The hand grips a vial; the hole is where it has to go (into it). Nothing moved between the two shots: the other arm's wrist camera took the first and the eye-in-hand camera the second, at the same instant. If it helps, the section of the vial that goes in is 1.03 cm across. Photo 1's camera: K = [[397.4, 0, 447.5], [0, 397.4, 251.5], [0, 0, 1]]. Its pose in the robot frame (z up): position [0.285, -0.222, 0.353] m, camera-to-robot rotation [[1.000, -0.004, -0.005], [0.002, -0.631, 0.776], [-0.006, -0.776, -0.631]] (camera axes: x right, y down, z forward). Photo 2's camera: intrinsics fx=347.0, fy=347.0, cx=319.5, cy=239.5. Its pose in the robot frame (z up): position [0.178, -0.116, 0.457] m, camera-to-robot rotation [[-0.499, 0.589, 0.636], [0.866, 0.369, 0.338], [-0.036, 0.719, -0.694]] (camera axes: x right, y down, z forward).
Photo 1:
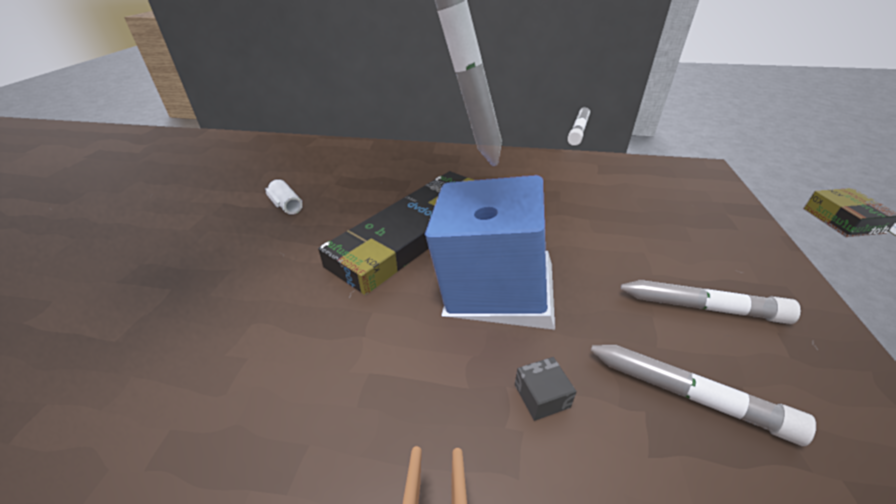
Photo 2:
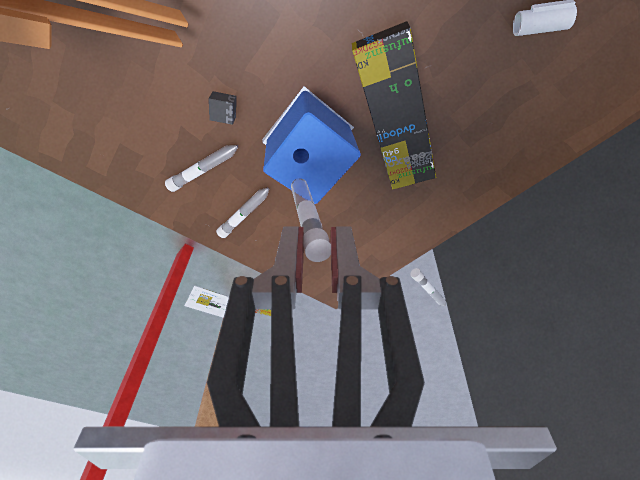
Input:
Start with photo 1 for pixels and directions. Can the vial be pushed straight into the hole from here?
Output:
No. Tilt the vial's tail end 8° right, pivoting on its leading end. Move the vial 6.7 mm left. Then slide it straight in.
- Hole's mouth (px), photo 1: [486, 213]
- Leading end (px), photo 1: [495, 164]
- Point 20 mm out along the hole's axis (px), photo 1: [480, 174]
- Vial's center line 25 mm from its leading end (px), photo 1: [479, 107]
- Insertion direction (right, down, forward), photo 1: [0.18, 0.78, 0.60]
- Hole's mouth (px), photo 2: [301, 156]
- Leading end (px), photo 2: [297, 180]
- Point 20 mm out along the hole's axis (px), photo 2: [302, 169]
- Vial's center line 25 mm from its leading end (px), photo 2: [302, 196]
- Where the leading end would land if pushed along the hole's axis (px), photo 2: [296, 164]
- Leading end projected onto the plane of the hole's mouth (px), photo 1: [500, 210]
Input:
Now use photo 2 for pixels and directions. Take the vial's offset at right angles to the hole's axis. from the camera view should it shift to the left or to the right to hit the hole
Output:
to the right
